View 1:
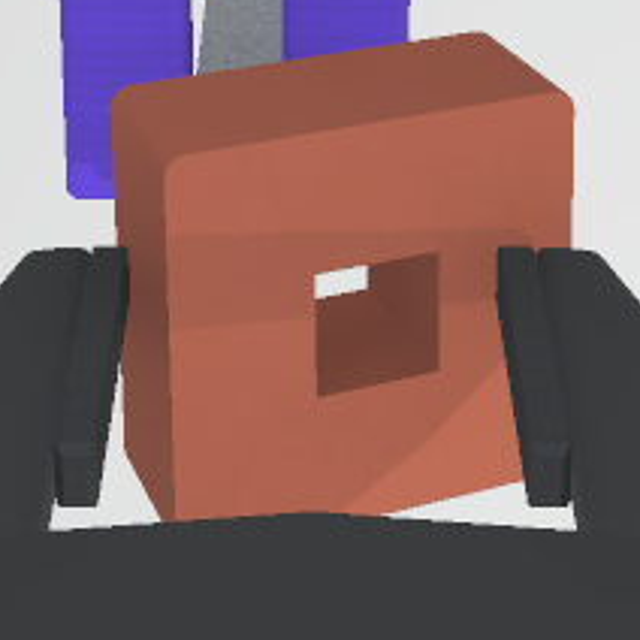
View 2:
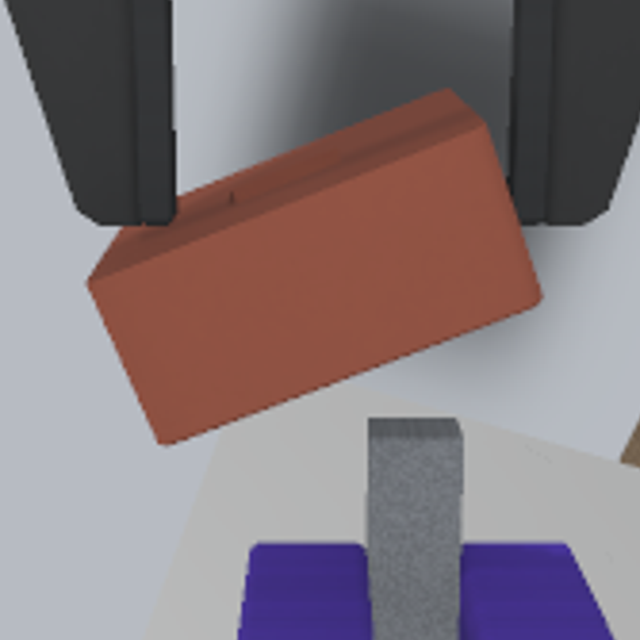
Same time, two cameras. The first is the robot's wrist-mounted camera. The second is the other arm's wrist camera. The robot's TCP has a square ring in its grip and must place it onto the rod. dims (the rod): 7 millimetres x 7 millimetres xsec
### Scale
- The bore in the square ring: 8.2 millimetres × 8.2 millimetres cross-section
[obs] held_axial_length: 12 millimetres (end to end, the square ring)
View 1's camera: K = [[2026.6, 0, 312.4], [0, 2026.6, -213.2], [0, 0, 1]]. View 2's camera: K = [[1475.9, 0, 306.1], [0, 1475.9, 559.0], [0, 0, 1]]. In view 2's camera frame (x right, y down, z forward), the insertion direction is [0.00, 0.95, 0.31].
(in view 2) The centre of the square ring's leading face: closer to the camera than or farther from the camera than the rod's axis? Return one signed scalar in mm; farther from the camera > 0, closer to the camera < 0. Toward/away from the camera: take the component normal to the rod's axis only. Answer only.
-5
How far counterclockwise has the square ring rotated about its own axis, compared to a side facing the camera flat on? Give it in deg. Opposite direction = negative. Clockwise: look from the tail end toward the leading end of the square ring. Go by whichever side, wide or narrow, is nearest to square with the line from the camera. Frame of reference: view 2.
-3
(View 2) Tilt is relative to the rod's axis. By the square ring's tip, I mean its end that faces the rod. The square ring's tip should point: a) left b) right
a
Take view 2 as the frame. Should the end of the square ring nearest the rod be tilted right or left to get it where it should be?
left
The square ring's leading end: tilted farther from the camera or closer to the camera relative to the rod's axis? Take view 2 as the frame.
farther
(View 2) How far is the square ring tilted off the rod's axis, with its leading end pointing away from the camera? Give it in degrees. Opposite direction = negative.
5
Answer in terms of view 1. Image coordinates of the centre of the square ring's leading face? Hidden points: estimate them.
(309, 243)
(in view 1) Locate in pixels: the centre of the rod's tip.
(231, 244)
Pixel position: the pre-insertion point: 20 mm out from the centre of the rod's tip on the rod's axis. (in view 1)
(218, 414)
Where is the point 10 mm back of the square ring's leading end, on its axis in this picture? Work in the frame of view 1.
(368, 312)
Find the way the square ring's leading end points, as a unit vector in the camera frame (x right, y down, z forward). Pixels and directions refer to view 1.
[-0.36, -0.22, 0.91]
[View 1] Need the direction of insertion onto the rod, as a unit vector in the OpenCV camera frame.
[0.00, -0.31, 0.95]
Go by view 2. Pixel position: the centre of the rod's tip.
(414, 427)
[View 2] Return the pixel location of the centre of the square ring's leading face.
(343, 330)
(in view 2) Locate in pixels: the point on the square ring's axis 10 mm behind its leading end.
(292, 198)
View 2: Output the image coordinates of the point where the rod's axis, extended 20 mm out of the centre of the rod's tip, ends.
(420, 158)
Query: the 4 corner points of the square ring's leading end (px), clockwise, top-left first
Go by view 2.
(186, 350), (495, 230), (548, 304), (157, 452)
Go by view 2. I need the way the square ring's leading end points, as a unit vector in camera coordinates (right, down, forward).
[0.36, 0.86, 0.35]
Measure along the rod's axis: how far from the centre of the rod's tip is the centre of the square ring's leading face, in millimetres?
8 mm
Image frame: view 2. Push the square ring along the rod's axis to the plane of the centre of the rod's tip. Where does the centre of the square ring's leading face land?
(342, 443)
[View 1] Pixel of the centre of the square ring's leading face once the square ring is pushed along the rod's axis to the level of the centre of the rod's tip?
(310, 181)
